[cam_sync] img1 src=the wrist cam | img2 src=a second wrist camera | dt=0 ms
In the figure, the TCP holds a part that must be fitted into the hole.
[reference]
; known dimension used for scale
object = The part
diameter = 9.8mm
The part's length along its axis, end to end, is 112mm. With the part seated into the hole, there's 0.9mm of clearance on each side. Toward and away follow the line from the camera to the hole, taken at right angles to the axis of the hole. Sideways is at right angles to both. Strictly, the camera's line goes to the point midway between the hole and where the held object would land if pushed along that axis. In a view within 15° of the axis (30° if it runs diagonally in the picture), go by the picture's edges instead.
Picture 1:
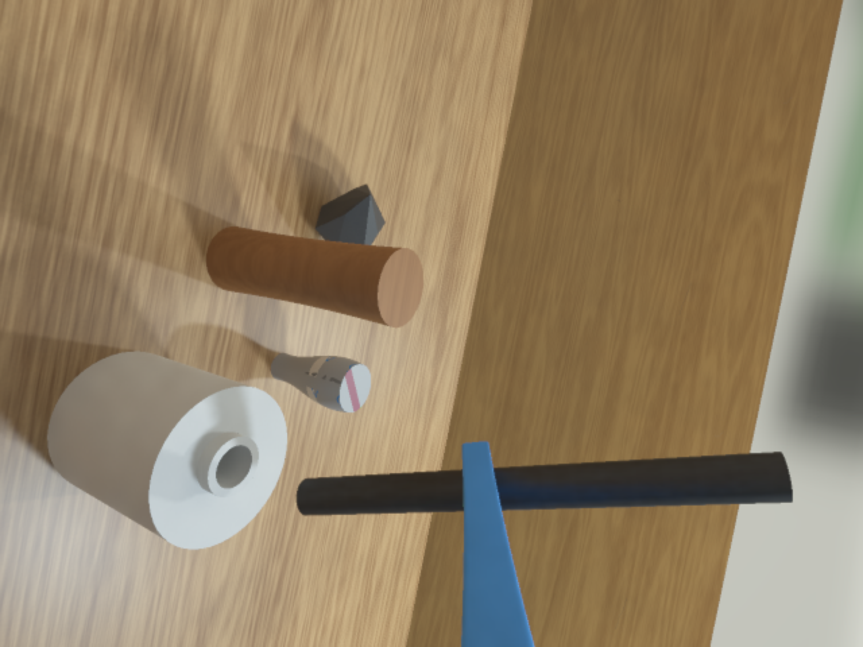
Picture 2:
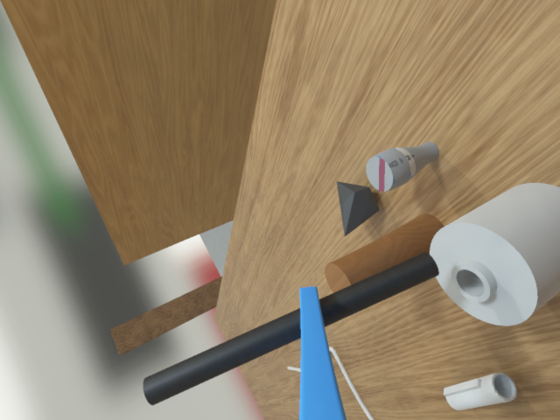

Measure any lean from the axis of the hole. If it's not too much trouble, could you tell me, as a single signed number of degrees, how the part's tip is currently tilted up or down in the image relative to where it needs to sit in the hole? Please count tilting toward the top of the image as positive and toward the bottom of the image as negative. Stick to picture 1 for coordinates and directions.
-20.5°

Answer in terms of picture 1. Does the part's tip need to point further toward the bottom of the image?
No

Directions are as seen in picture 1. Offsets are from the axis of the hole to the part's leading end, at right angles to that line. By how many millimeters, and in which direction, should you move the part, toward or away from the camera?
14.8 mm toward the camera
